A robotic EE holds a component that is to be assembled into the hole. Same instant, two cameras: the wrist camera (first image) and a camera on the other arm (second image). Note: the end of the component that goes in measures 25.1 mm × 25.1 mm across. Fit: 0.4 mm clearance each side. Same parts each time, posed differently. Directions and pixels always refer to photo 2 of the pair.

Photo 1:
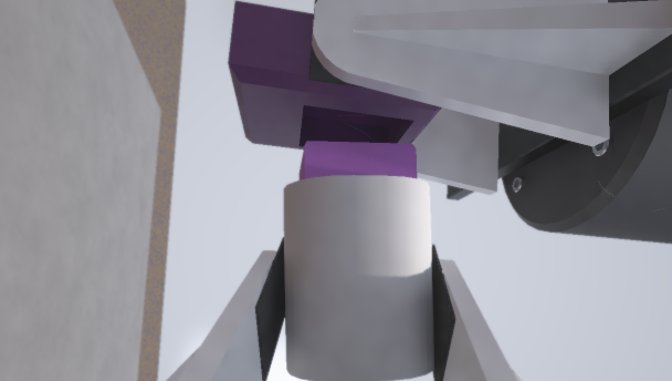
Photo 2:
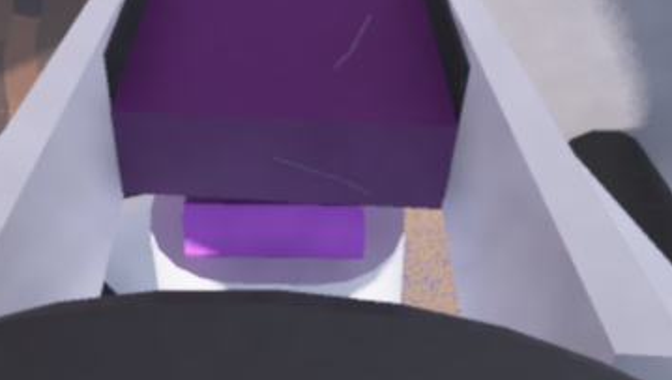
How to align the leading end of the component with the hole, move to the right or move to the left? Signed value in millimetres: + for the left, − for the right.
-2.9
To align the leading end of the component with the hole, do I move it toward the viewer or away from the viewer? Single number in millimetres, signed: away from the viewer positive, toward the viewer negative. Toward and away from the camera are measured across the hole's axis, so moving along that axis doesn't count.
0.2
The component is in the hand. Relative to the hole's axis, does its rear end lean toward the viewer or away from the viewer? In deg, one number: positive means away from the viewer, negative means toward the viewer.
-6
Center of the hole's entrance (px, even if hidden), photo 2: [295, 112]
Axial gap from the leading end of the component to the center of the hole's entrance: 7.1 mm

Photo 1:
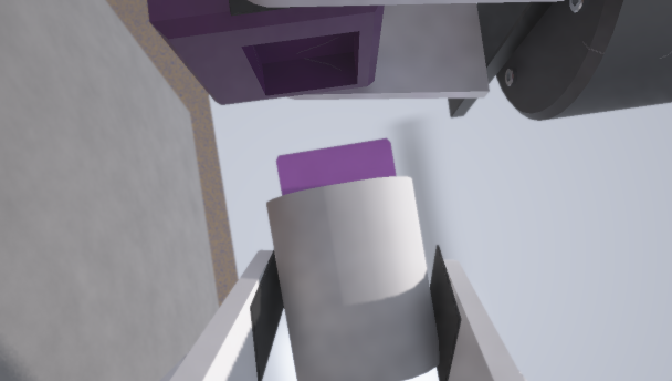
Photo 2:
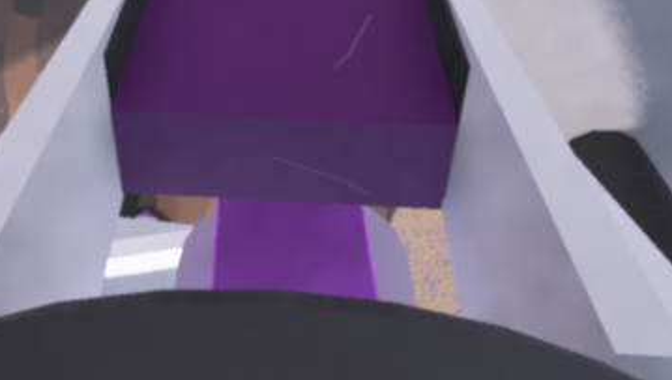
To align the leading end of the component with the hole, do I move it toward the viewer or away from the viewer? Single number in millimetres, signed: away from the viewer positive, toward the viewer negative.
3.5
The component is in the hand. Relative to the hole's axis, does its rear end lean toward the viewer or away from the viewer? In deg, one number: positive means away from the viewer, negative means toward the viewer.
-3
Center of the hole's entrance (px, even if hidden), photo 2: [295, 112]
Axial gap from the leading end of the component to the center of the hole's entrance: 23.3 mm
